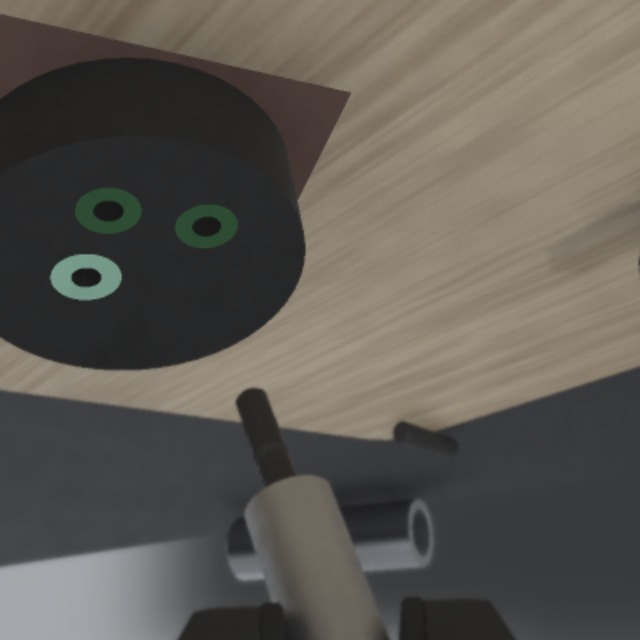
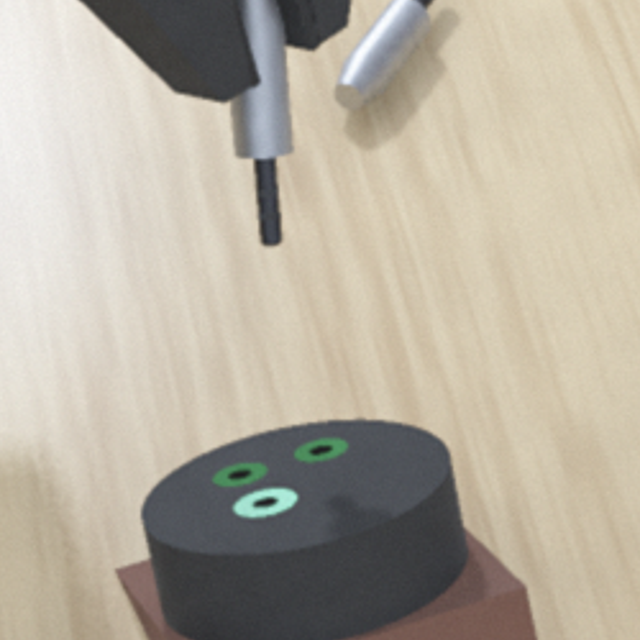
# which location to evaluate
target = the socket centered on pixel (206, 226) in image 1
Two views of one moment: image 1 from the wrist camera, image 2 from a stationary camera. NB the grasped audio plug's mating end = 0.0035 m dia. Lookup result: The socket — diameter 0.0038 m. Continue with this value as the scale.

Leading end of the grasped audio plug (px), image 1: (249, 395)
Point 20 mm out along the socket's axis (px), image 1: (220, 346)
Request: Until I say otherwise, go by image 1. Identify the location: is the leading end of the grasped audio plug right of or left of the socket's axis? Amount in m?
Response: 0.0027 m right
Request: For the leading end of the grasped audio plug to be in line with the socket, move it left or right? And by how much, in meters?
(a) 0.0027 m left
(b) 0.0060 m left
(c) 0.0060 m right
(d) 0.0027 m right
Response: a
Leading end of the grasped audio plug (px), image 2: (271, 245)
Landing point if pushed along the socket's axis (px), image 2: (309, 436)
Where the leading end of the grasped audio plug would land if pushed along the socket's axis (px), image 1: (223, 193)
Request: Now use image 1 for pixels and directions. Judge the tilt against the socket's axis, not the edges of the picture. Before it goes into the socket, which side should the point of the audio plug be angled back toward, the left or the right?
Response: It should be angled back toward the right.
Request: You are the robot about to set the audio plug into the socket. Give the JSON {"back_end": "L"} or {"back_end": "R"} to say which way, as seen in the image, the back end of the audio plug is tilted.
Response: {"back_end": "R"}
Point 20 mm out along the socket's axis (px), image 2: (296, 328)
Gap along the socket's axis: 0.0314 m
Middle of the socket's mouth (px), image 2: (320, 450)
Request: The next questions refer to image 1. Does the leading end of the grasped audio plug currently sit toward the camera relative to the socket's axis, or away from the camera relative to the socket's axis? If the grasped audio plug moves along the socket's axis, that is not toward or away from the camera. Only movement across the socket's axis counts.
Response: Toward
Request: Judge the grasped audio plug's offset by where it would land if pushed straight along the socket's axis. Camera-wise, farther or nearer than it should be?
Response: Nearer
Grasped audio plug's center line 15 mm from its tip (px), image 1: (291, 511)
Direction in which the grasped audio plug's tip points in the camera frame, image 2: [0.06, 0.98, 0.19]
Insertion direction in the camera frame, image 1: [-0.17, -0.73, 0.66]
